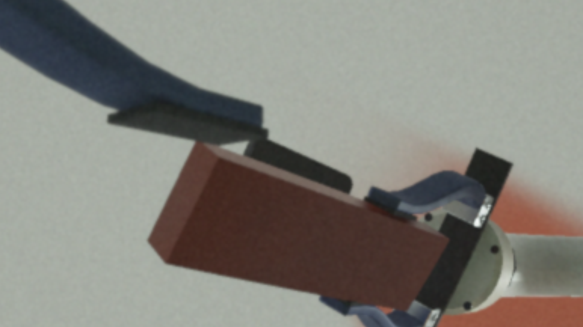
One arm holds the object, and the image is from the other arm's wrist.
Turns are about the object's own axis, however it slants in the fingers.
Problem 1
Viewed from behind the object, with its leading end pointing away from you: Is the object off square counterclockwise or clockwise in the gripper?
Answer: counterclockwise

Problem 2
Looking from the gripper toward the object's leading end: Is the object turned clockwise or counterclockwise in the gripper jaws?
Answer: counterclockwise

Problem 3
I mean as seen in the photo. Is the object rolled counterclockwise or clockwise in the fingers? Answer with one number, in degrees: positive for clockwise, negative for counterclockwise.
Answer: 5.6

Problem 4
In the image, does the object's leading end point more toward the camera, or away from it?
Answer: toward
